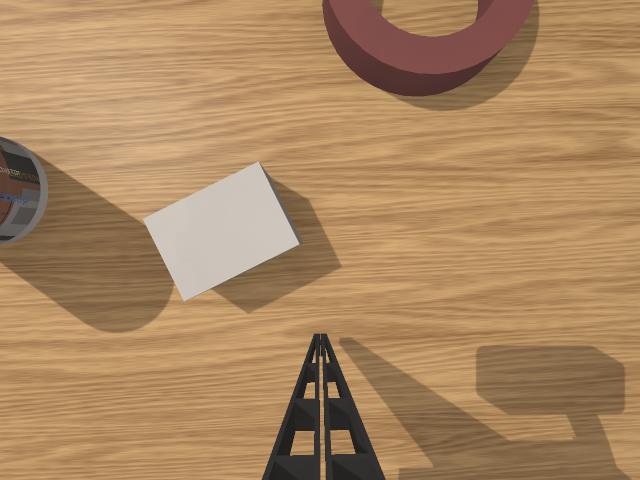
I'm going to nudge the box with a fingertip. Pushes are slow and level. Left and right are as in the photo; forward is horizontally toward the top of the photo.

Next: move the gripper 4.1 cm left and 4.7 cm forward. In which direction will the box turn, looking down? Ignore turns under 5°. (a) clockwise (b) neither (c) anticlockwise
b
